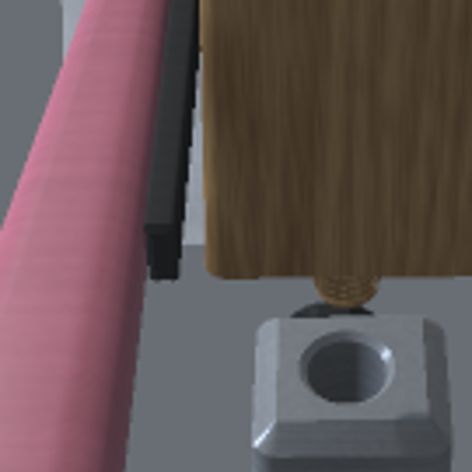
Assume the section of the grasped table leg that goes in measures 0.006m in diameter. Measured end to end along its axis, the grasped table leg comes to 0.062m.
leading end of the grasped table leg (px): (346, 282)
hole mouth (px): (346, 367)
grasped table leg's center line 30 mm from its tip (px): (343, 24)
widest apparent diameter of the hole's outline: 81 px
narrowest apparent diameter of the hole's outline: 63 px
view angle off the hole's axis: 42°
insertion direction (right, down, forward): [0.02, 0.85, 0.53]
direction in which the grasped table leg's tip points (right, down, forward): [0.02, 0.81, 0.59]
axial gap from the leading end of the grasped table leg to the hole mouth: 10.7 mm
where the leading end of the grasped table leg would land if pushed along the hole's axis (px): (348, 367)
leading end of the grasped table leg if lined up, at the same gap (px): (345, 282)
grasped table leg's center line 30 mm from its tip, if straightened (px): (343, 6)
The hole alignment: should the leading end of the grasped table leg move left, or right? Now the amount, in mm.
left, 0.1 mm
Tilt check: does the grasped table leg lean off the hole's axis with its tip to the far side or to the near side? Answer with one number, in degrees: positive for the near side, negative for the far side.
-4
